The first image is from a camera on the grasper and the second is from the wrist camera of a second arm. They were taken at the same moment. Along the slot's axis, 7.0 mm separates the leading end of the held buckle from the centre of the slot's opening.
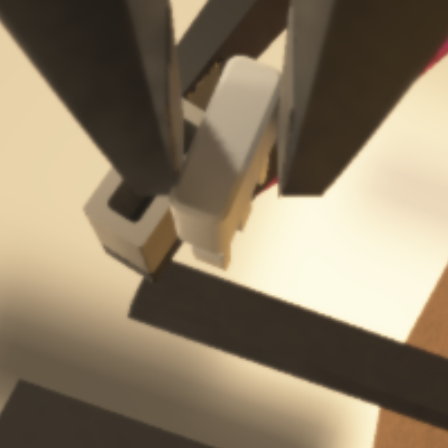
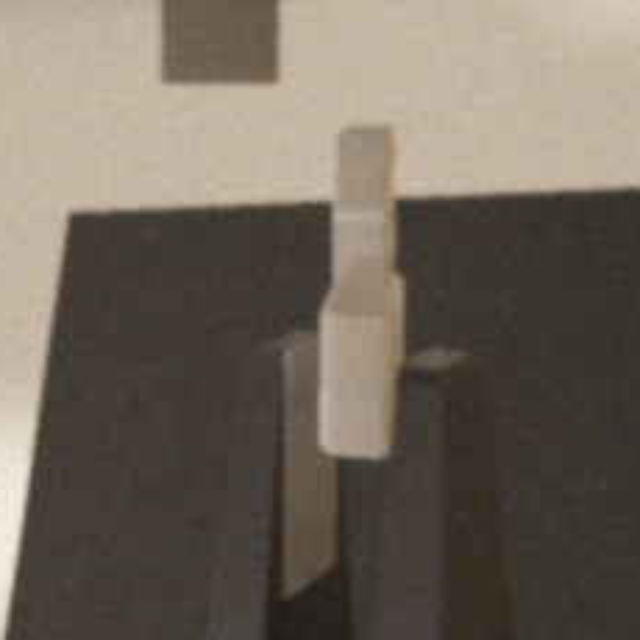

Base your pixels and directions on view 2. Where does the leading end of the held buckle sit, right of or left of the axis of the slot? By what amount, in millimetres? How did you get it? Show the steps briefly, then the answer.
Tip at [366, 129], slot at [220, 80]
Gap along the axis ≈ 7.0 mm
Pushed straight in, it lands at [367, 79]
Its miss has a component of 147.1 px right
Scale that way ≈ 7.17 px/mm
Offset = 147.1 / 7.17 = 20.5 mm
=> Right, 20.5 mm
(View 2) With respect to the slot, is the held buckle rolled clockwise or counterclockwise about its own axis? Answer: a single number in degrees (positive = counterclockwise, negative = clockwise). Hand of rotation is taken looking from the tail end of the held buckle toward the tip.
11
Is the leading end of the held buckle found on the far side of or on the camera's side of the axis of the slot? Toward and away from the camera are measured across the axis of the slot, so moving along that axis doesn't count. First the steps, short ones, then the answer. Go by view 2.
View 2: tip at [366, 129], slot at [220, 80]
View 1: tip at [230, 216], slot at [154, 167]
Let g be the gap along the axis, d the offset away from view 2's camera, and s the offset to the right in view 2
s ≈ 20.5 mm
In view 2 it looks 6.9 mm out along the axis: 1.0 g - 0.03 d = 6.9
In view 1 it looks 12.5 mm across the axis (right is positive): -0.69 d + 0.72 s = 12.5
Solving: g = 7.0 mm, d = 3.3 mm
=> Far side
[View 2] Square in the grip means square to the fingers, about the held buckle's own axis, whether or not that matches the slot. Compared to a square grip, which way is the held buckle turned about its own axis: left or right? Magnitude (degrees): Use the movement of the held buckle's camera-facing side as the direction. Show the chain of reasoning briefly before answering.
Across its tip, its midline runs from [341, 129] to [391, 129]
Square in the fingers, that would run from [344, 128] to [389, 130]
So it's rolled about 22° right
=> Right, 22°
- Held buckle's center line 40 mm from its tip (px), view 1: [227, 142]
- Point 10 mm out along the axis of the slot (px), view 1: [149, 149]
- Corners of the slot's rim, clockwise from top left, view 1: [171, 110], [203, 129], [136, 225], [104, 205]
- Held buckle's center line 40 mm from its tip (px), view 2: [363, 405]
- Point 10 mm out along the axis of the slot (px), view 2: [220, 152]
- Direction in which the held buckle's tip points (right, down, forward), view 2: [0.00, -1.00, -0.10]
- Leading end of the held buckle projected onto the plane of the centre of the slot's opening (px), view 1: [231, 226]
